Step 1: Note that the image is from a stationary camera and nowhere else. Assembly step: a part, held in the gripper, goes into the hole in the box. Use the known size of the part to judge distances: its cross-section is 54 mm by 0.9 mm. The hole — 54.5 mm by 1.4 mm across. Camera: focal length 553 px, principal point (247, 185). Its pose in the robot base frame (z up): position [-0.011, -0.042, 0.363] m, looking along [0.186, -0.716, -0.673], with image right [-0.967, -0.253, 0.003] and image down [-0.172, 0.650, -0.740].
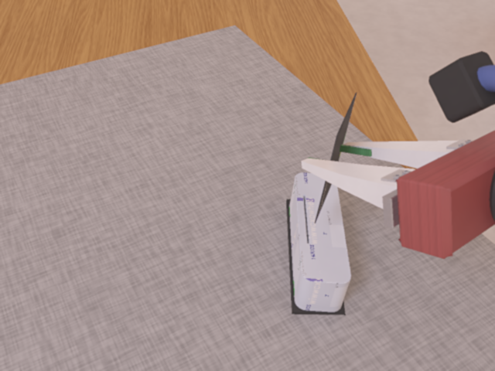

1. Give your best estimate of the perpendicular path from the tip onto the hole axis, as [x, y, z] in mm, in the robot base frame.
[10.8, -0.1, 0.9]
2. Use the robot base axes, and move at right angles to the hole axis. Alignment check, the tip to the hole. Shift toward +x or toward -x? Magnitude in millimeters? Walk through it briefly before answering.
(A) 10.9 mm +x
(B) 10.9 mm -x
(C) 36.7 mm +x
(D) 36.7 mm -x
Move to the right ≈ -10.9 mm, along [-1.00, 0.00, -0.08]
Move further from the camera ≈ 0.1 mm, along [0.01, -1.00, -0.02]
x: -10.9 × -1.0 + 0.1 × 0.01 = 10.9 mm
Answer: A
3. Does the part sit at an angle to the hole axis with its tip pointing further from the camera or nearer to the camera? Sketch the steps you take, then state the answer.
If it were straight, the part would be seen about 48° from end-on
It's seen about 46° from end-on
Its rear end leans 48 - 46 = 2° nearer to the camera, so its tip points further from the camera
Answer: further
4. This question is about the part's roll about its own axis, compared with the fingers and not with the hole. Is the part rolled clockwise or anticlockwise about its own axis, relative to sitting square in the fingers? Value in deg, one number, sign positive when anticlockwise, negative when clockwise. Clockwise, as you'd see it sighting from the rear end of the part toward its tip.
30
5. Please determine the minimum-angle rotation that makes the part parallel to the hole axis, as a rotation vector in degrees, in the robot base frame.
[2, 0, 0]
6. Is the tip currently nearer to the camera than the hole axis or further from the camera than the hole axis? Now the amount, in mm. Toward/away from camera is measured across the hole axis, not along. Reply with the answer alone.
nearer, 0.1 mm
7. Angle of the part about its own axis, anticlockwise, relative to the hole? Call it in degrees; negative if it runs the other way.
-20
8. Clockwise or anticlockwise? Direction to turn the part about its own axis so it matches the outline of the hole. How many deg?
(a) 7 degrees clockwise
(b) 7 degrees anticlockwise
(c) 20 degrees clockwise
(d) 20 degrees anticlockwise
d
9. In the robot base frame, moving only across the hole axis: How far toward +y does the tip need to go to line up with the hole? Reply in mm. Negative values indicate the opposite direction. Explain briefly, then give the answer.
Move to the right ≈ -10.9 mm, along [-1.00, 0.00, -0.08]
Move further from the camera ≈ 0.1 mm, along [0.01, -1.00, -0.02]
y: -10.9 × 0.0 + 0.1 × -1.0 = -0.1 mm
Answer: -0.1
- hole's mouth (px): (306, 218)
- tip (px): (324, 200)
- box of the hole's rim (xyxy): [303, 196, 309, 242]
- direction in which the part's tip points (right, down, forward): [-0.09, 0.72, 0.69]
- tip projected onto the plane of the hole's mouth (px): (319, 221)
